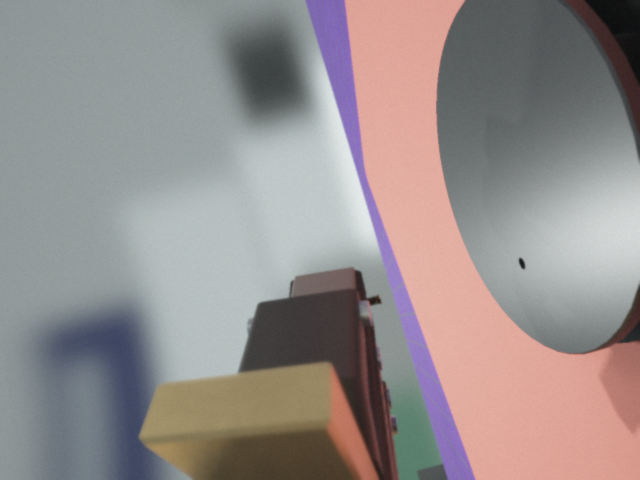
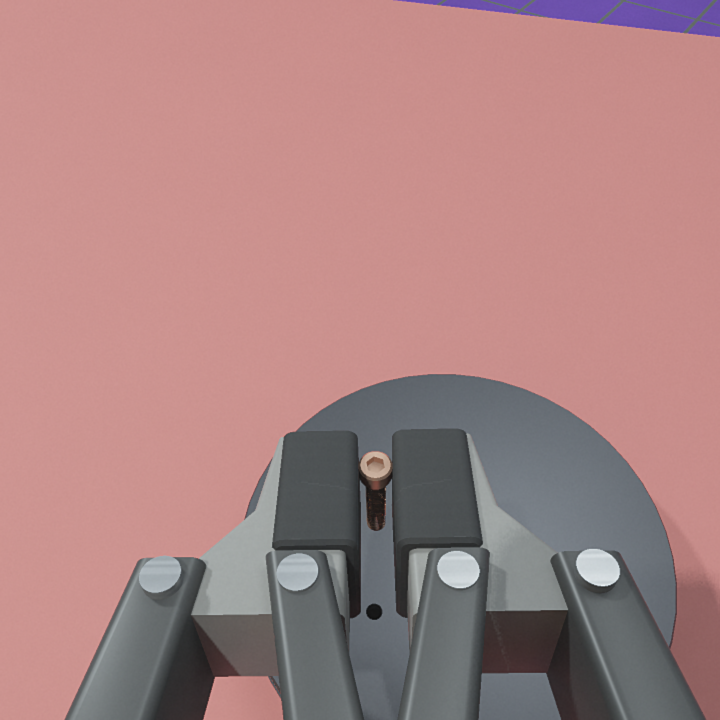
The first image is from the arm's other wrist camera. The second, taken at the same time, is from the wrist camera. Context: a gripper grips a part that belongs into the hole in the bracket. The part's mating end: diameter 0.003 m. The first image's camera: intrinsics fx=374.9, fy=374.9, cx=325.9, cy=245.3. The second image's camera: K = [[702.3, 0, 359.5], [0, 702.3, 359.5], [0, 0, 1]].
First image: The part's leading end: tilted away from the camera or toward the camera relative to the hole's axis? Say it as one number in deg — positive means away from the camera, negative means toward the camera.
0
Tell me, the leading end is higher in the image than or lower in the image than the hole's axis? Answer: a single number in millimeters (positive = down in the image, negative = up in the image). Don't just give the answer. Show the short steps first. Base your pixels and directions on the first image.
Leading end at (380, 298), hole at (522, 263)
Gap along the axis ≈ 37.9 mm
Pushed straight in, it lands at (522, 260)
Its miss has a component of 2.5 px up in the image
Scale that way ≈ 3.92 px/mm
Offset = 2.5 / 3.92 = 0.6 mm
Final answer: -0.6
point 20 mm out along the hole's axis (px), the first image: (447, 283)
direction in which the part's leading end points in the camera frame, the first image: [0.96, -0.26, -0.03]
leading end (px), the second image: (376, 522)
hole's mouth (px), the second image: (374, 611)
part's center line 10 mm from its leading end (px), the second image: (375, 490)
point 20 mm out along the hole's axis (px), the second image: (372, 570)
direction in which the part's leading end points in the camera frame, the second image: [0.02, 0.64, 0.77]
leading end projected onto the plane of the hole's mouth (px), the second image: (378, 610)
